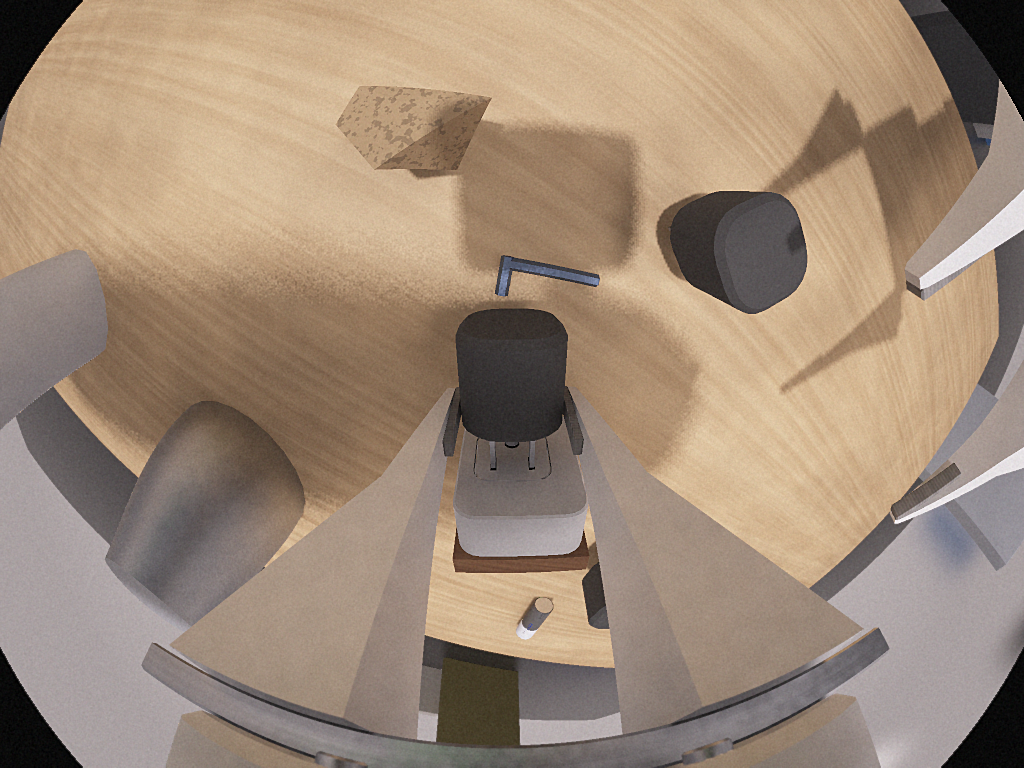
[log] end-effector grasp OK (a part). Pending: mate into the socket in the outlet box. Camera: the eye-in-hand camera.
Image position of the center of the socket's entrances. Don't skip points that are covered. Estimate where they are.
(512, 454)
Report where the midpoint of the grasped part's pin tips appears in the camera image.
(512, 453)
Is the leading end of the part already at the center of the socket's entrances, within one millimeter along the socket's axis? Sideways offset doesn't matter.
yes
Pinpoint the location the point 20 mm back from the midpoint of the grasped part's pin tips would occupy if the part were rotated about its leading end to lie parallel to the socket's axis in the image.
(511, 403)
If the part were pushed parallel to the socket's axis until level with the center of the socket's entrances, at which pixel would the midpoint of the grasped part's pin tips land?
(512, 453)
